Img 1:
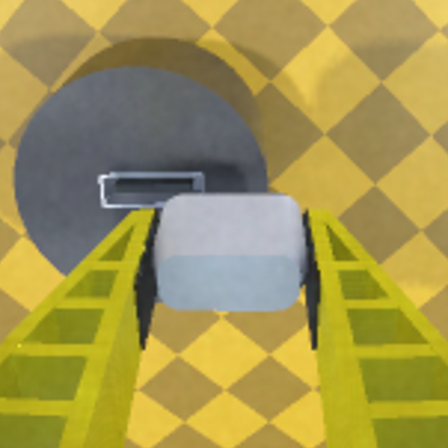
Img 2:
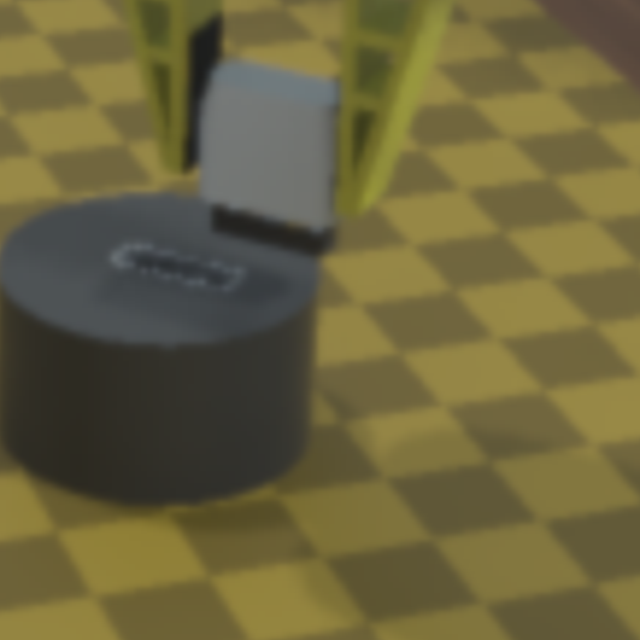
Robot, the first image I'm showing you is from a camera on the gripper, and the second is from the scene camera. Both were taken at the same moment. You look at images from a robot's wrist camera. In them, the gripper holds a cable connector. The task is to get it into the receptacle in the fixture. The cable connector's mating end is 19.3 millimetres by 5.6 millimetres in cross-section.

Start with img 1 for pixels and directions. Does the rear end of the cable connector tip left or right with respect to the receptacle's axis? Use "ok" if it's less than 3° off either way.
ok
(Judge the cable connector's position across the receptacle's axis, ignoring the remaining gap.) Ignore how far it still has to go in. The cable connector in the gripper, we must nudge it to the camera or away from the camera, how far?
Away from the camera, 4 mm.
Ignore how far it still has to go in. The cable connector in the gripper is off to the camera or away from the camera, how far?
To the camera, 4 mm.
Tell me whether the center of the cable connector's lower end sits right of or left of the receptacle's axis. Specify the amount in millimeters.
16 mm right
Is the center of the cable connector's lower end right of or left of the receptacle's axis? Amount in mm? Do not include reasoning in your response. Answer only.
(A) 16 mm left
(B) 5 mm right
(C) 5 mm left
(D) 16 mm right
D
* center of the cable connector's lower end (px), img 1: [232, 206]
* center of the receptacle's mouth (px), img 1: [152, 190]
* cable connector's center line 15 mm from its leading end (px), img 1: [230, 244]
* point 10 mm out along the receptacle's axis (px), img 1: [145, 212]
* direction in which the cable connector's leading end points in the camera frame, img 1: [0.00, -0.50, 0.87]
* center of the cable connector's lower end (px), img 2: [273, 239]
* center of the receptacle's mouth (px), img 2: [177, 267]
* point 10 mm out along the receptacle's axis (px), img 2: [179, 211]
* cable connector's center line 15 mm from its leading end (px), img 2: [277, 153]
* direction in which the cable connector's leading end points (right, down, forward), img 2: [-0.02, 0.92, 0.39]
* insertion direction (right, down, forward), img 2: [-0.02, 0.92, 0.39]
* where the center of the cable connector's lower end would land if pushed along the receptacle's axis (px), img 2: [270, 289]
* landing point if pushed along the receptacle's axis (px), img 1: [233, 186]
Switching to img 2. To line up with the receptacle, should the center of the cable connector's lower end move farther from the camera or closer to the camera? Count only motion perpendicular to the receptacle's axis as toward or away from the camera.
farther
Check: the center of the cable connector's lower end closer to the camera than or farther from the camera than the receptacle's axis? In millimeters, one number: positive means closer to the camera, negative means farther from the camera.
6
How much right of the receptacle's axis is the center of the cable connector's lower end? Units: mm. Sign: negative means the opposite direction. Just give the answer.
15
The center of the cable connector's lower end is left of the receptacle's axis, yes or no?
no
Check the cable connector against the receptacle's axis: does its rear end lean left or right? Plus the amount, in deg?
0°
